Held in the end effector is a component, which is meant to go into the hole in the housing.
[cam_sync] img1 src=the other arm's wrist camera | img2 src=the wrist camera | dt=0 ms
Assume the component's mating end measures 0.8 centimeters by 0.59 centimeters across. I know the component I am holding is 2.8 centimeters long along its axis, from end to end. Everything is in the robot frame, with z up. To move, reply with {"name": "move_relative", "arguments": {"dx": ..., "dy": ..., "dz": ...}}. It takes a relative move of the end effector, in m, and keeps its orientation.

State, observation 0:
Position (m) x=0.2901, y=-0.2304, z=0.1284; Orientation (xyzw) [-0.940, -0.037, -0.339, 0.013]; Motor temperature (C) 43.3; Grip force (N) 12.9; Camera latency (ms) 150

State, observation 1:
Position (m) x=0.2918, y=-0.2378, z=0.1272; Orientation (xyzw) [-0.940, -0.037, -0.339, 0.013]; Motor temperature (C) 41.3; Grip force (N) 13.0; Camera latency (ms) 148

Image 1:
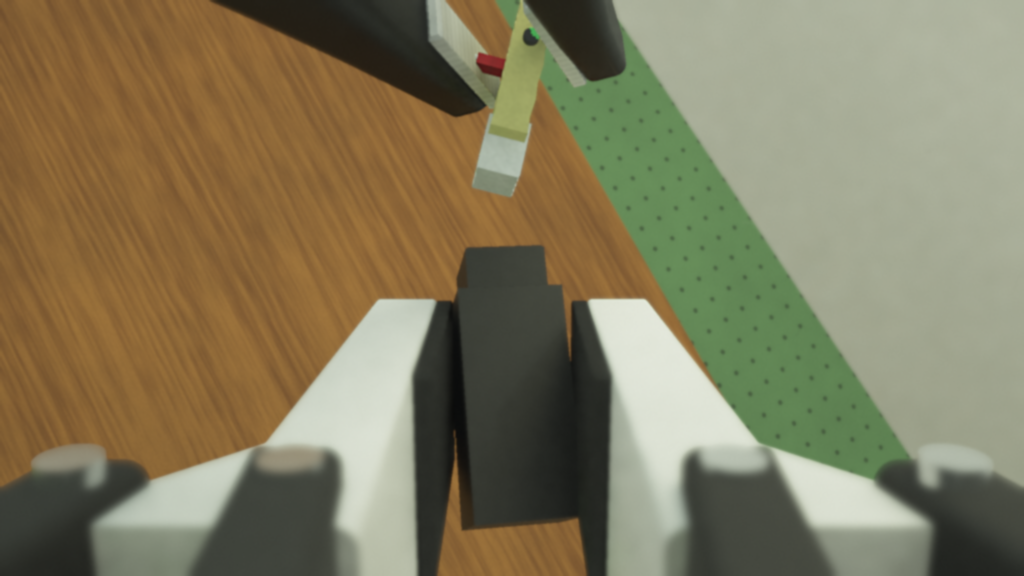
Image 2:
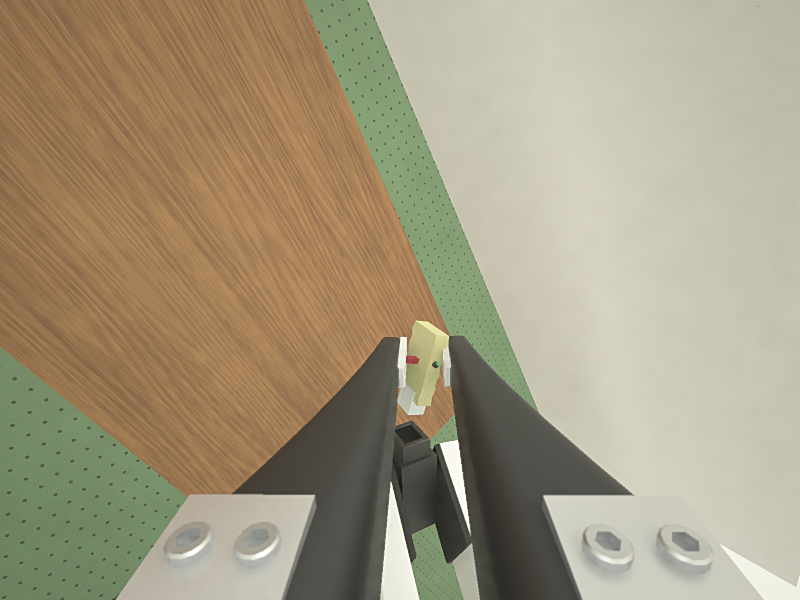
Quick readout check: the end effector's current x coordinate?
0.2918

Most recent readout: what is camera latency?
148 ms

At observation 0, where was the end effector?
x=0.2901, y=-0.2304, z=0.1284
